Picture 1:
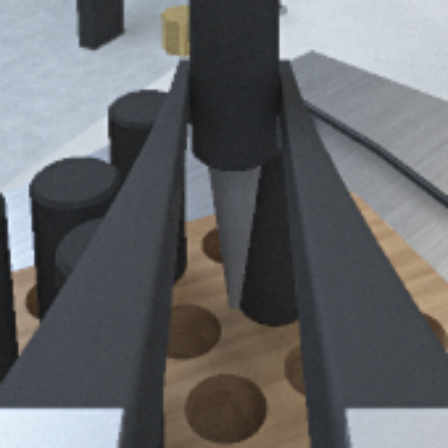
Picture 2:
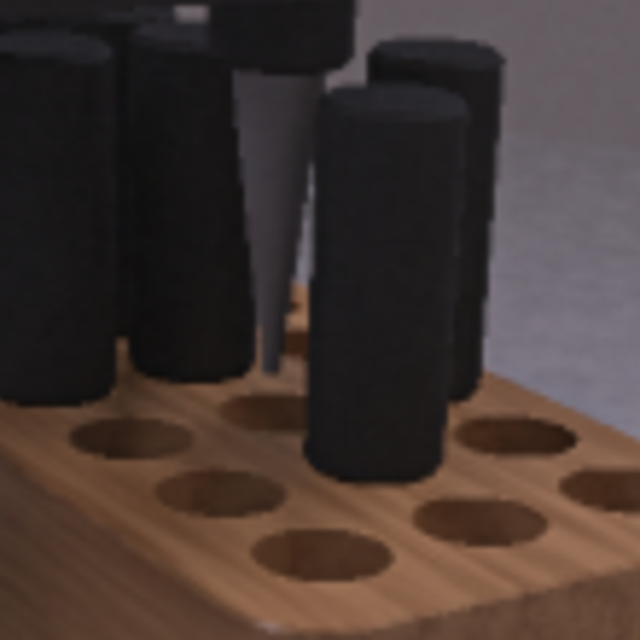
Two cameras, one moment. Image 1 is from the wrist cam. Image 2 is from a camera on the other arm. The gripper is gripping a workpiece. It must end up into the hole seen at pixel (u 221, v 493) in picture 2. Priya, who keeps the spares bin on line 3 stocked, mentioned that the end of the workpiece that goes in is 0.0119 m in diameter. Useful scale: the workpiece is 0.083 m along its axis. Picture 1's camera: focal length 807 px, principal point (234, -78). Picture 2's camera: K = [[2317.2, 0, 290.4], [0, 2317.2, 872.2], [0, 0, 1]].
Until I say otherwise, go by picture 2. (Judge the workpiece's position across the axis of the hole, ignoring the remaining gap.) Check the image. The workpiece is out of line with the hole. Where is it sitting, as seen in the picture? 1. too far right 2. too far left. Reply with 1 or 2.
1
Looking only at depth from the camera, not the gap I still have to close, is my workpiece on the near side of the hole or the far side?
It's on the far side.
